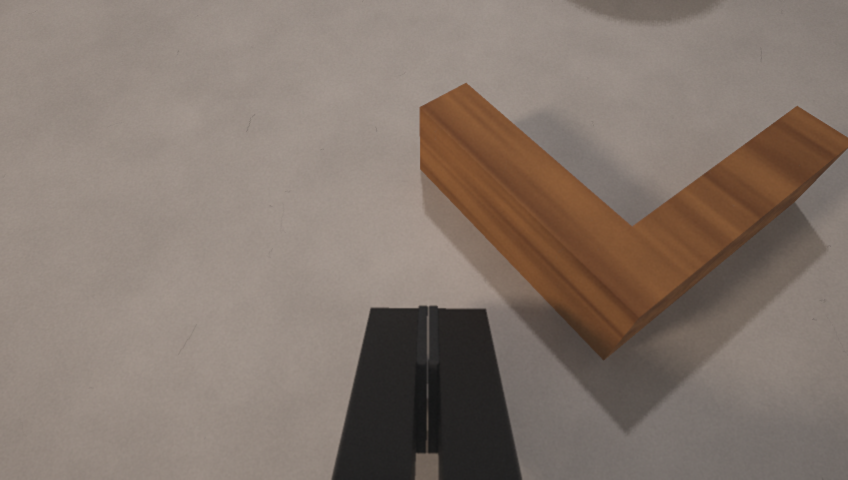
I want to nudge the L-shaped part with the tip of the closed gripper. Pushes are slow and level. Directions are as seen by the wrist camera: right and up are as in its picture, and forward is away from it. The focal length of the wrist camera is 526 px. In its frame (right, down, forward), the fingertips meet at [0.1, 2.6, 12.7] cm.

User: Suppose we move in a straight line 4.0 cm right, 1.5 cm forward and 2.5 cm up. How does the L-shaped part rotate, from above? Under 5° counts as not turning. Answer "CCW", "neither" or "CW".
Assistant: neither
